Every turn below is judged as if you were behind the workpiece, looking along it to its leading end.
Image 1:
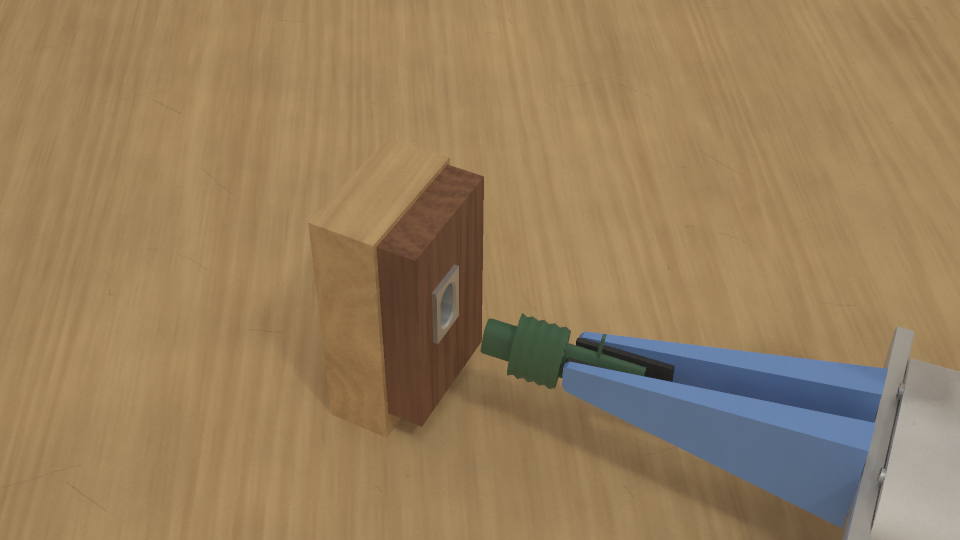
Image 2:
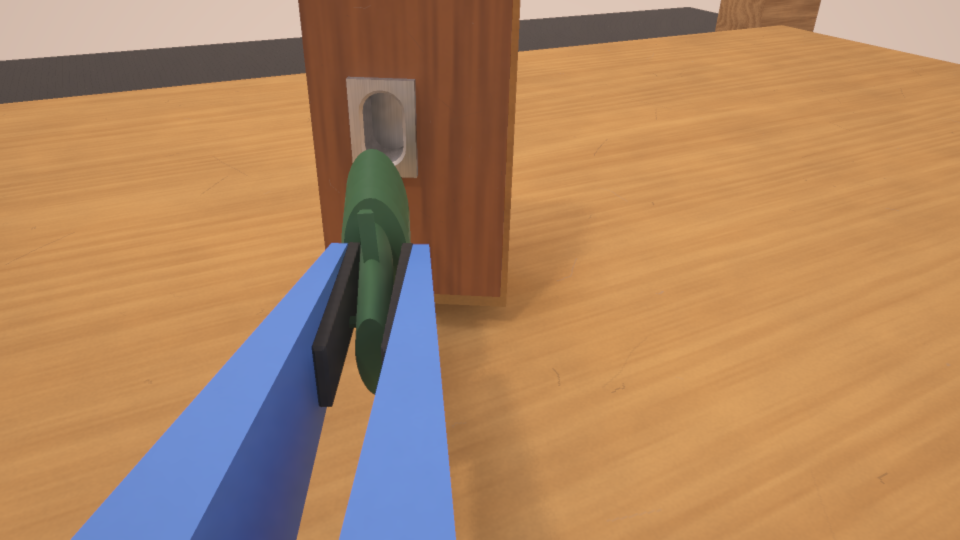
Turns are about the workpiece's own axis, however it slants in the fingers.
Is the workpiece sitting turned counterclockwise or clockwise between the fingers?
counterclockwise
